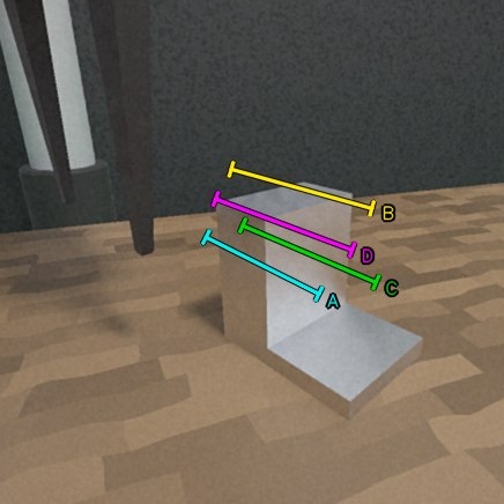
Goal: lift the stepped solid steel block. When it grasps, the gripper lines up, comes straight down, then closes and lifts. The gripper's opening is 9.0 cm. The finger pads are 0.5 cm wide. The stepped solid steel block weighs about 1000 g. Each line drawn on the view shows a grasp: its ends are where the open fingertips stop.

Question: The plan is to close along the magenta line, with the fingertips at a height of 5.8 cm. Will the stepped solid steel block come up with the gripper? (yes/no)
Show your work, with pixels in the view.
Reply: Open fingertips: (215, 198) and (352, 250)
Way in: clear.
The fingers overlap it by 0.9 cm from their tips.
Width at the pads: 3.0 cm
Once gripped, the pads press on it head-on.
Weight: about 1000 g
Center of mass: (296, 279), 1.1 cm horizontally from the middle of where it's gripped
The pads can hold that.
Answer: yes
